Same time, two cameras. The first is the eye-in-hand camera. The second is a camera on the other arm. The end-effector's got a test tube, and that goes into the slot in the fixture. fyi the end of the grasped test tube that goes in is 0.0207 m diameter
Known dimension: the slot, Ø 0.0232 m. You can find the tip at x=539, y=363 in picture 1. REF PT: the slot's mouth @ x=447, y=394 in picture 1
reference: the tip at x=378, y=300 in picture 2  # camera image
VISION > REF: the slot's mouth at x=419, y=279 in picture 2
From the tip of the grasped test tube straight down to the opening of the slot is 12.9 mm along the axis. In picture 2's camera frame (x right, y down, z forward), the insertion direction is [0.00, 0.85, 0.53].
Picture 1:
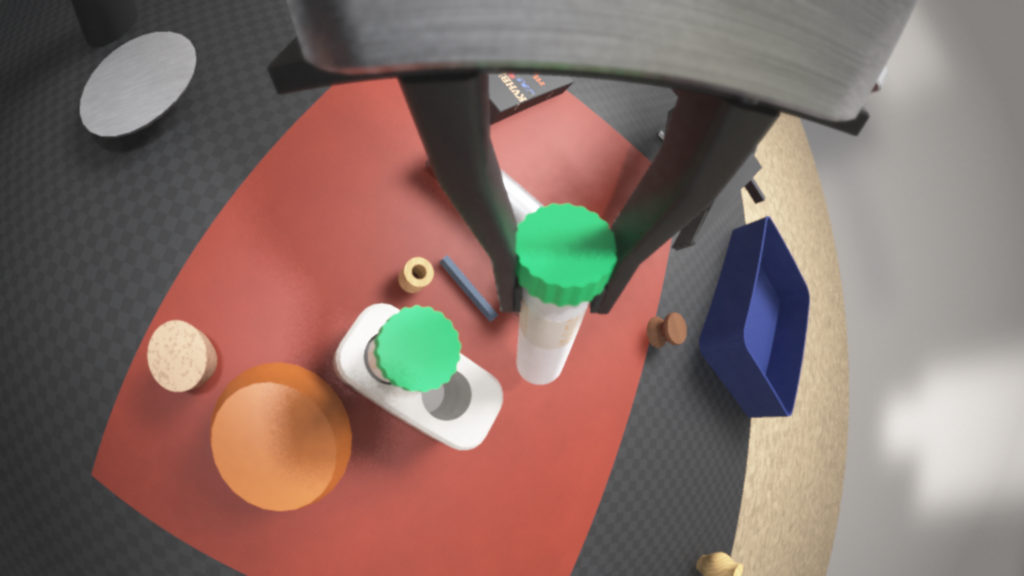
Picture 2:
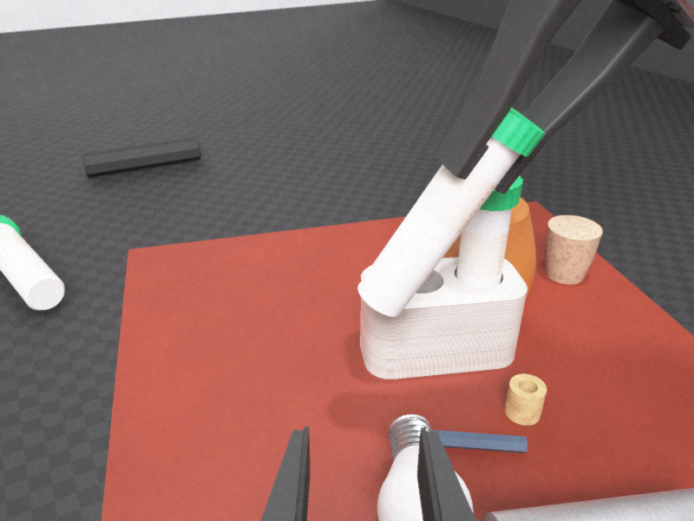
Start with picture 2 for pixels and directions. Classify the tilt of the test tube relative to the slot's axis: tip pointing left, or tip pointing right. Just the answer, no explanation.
Left

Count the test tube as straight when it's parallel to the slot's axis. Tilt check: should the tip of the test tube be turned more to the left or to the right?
right

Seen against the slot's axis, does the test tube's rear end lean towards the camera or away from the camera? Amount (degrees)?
8° away

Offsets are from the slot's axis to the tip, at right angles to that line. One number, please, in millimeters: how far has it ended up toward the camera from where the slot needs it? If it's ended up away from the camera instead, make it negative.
+37.6 mm

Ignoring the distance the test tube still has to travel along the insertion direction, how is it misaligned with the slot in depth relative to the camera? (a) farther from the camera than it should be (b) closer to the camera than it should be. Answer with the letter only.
b

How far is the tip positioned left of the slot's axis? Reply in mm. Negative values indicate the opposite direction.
17.4

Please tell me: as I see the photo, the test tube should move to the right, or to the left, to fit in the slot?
To the right
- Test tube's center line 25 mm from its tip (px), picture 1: x=544, y=342
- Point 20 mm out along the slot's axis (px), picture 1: x=463, y=396
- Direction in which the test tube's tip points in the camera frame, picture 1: [-0.01, 0.50, 0.86]
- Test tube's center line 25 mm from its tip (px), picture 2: x=411, y=254
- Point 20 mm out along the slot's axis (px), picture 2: x=422, y=242
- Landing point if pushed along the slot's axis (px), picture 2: x=377, y=325
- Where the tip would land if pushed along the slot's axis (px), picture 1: x=525, y=364
